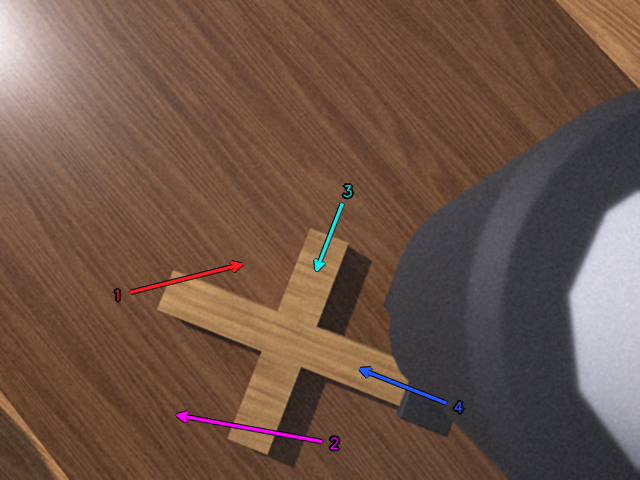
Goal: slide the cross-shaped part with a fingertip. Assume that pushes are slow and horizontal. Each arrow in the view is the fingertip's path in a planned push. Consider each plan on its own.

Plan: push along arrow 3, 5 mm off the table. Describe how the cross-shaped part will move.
It slides along with almost no turn.

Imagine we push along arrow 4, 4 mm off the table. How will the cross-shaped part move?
It slides along with almost no turn.
